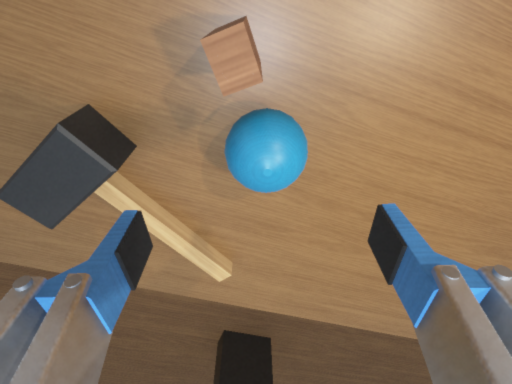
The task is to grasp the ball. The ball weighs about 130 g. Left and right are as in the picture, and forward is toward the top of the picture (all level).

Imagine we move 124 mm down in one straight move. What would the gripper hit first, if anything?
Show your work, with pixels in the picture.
Path of the gripper's tip: (259, 226) to (256, 121)
Height above the table: 172 mm to 48 mm
Nothing is in the way.
Answer: Nothing

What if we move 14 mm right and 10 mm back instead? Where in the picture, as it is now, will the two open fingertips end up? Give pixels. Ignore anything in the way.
(184, 244) and (398, 239)

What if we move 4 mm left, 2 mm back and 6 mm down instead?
(143, 222) and (355, 217)

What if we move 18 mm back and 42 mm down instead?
(176, 203) and (339, 199)

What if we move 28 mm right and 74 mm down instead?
(227, 150) and (375, 147)
